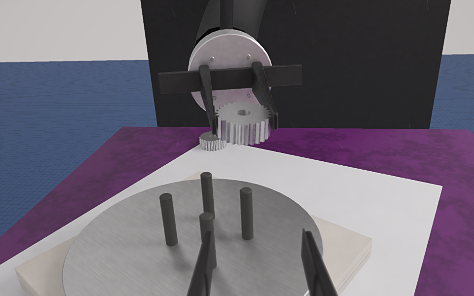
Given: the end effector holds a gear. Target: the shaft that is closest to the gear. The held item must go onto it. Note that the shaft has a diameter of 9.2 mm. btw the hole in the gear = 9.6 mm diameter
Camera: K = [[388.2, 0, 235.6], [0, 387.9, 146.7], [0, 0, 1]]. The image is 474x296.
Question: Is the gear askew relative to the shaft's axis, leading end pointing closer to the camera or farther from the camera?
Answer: farther
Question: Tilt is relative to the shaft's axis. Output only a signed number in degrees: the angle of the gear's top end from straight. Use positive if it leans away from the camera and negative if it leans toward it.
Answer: -5.8
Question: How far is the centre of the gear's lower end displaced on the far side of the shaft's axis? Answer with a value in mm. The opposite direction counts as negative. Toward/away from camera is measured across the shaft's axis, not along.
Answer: +4
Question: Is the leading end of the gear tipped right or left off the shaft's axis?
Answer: left
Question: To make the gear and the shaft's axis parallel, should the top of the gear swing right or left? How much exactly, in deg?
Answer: 3.6 degrees left
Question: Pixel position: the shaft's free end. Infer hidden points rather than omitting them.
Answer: (245, 189)
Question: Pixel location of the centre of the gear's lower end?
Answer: (242, 132)
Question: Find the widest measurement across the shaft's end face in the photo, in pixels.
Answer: 10
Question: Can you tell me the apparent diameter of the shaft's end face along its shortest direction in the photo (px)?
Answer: 5
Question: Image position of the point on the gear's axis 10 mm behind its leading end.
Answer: (243, 119)
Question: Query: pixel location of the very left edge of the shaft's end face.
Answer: (240, 189)
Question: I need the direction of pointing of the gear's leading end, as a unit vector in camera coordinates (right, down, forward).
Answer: [-0.02, 0.87, 0.50]
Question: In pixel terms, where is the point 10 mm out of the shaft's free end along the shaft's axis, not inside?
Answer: (245, 177)
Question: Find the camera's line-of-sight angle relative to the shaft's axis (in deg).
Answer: 59.7
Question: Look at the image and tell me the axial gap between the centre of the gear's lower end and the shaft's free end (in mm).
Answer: 44
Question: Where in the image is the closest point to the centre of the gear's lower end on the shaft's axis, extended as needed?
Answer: (243, 134)
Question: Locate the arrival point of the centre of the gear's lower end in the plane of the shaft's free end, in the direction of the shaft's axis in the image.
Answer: (245, 187)
